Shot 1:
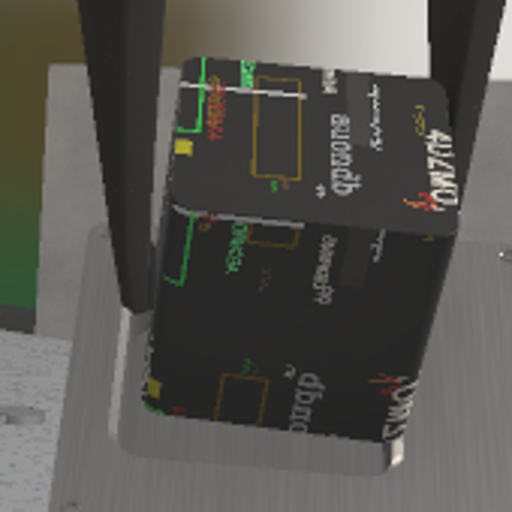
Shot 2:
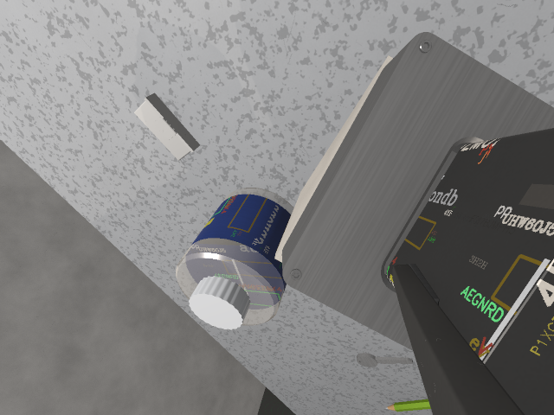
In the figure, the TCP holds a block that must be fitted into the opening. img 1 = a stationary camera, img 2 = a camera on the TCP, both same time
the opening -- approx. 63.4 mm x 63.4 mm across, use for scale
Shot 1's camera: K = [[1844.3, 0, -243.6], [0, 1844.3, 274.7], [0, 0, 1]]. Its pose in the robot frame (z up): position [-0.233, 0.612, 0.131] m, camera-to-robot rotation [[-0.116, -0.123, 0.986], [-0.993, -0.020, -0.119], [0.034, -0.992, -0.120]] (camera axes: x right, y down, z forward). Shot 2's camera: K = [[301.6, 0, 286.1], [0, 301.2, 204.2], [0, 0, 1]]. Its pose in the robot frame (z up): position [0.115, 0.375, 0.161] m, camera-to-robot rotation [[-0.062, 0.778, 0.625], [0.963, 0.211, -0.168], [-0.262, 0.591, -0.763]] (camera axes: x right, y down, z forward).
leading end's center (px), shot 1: (271, 344)
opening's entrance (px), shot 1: (256, 365)
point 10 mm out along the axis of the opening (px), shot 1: (258, 336)
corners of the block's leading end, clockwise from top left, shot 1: (154, 254), (394, 281), (404, 446), (139, 412)
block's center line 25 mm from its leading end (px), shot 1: (287, 265)
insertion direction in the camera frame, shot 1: [0.12, 0.74, 0.66]
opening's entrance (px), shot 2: (488, 246)
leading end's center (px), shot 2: (493, 248)
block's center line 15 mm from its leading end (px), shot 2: (521, 260)
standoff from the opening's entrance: 7 mm
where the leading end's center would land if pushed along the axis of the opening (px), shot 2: (480, 244)
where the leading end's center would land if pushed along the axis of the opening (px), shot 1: (269, 364)
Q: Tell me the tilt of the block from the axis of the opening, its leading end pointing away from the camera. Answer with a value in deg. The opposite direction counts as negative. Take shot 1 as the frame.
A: -3
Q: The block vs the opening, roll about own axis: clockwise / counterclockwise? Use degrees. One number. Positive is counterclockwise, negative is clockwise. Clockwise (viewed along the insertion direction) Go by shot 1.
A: 0
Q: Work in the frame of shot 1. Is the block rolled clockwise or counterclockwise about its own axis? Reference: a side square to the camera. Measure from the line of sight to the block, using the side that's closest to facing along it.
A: counterclockwise
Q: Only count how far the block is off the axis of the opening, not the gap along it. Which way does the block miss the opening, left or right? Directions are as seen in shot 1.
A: right
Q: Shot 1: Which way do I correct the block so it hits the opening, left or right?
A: left
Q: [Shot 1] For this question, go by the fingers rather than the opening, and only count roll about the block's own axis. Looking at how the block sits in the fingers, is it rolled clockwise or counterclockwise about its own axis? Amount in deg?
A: 32° clockwise
